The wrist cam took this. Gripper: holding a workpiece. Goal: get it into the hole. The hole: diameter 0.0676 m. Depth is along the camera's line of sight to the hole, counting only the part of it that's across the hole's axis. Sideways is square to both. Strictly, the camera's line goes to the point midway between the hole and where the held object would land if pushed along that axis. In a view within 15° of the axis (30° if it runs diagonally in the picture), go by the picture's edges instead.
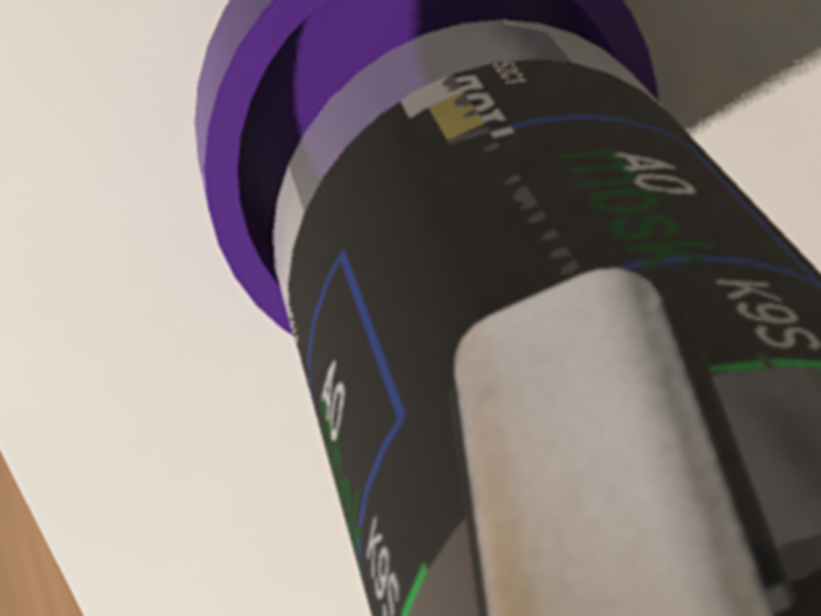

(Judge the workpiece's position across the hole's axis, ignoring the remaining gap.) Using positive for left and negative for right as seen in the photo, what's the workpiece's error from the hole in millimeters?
-1 mm
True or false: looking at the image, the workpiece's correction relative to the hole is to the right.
False
